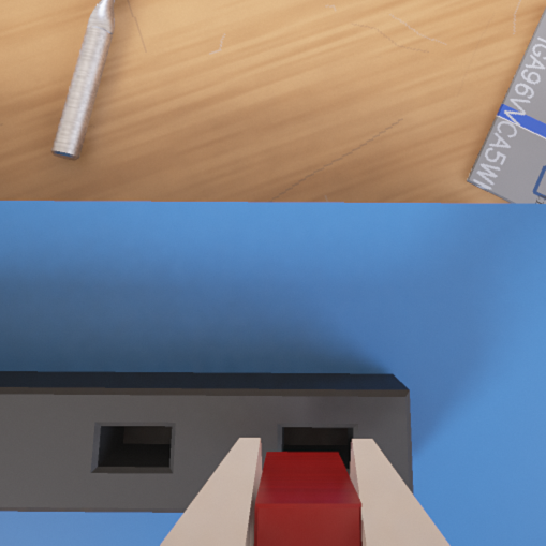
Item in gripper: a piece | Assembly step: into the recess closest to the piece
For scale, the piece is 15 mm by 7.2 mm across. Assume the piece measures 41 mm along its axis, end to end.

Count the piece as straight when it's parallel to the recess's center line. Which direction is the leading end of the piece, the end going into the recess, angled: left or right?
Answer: left

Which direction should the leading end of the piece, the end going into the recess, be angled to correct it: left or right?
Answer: right

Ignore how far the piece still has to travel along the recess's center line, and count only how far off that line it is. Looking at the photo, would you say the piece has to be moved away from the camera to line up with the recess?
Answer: No

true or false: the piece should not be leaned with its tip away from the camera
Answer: true

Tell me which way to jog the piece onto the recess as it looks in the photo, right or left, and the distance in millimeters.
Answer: Right, 4 millimeters

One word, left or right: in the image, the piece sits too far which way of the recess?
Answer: left
